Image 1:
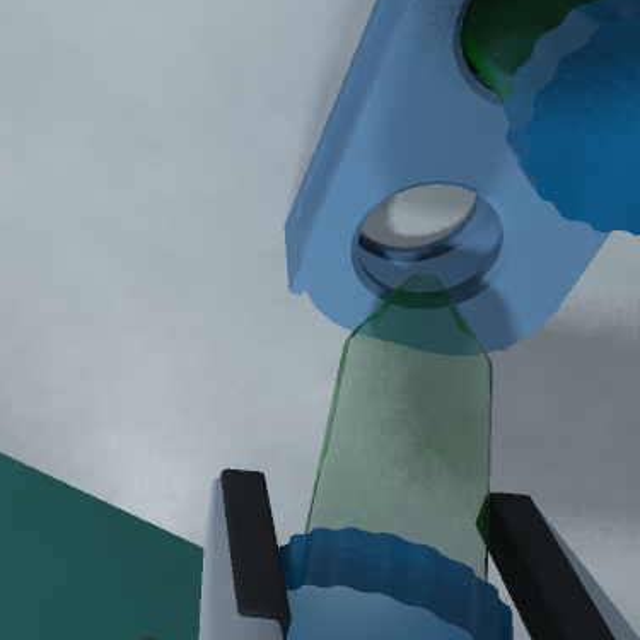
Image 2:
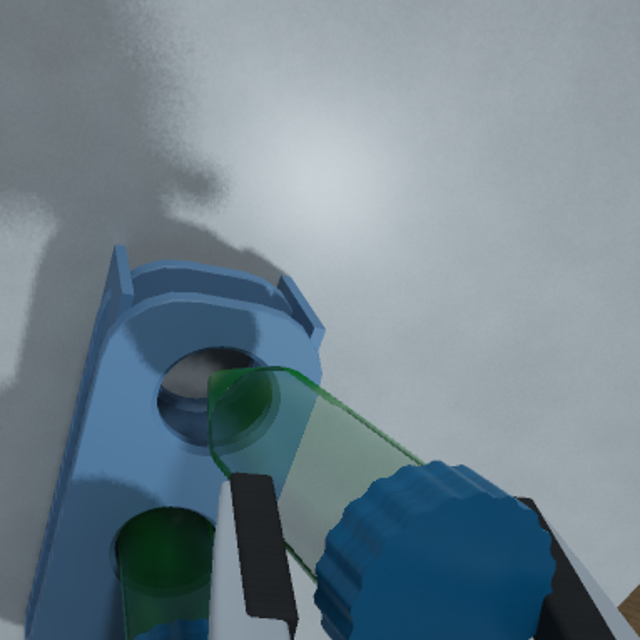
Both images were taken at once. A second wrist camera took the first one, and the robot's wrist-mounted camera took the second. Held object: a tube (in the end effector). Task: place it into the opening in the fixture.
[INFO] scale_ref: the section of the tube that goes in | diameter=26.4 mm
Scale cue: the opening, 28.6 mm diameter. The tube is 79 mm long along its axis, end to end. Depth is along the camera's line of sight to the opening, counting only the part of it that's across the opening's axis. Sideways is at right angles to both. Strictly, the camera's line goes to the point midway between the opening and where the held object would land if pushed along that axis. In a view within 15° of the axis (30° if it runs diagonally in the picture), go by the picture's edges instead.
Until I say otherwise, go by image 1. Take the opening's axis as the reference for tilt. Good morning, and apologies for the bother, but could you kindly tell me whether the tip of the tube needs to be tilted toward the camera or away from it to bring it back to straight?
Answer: Away
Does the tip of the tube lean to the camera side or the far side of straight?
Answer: It leans to the camera side, by 2.9°.
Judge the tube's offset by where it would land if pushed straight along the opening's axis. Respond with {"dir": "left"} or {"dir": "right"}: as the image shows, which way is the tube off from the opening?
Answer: {"dir": "left"}
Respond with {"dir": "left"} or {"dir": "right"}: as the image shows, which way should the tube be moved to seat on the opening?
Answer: {"dir": "right"}
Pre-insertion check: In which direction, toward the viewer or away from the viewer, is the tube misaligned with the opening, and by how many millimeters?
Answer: Away from the viewer, 6.5 mm
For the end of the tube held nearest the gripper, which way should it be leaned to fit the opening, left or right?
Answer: right
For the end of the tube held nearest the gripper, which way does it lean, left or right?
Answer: left
